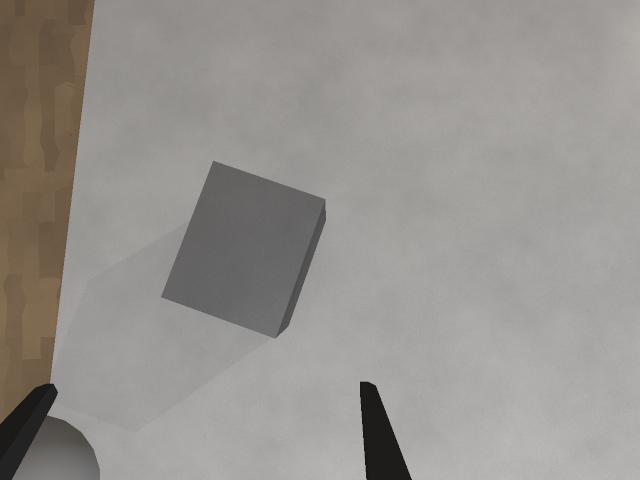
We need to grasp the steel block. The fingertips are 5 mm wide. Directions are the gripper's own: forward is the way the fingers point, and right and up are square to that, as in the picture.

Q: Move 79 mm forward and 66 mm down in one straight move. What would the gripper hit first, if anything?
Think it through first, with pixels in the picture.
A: Path of the gripper's tip: (206, 386) to (263, 340)
Height above the table: 111 mm to 8 mm
Nothing is in the way.
Answer: Nothing

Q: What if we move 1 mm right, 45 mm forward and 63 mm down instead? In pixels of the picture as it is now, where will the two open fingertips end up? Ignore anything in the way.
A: (162, 395) and (352, 394)

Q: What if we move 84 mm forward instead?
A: (154, 223) and (346, 220)

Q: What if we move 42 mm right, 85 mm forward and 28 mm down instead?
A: (258, 271) and (436, 269)

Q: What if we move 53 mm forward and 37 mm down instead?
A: (151, 337) and (348, 335)

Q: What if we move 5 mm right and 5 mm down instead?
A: (81, 399) and (379, 397)

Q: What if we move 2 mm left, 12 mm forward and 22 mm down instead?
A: (93, 400) and (350, 398)

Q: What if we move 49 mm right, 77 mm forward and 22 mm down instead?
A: (271, 273) and (458, 271)

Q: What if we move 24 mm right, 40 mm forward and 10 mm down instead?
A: (188, 310) and (418, 308)
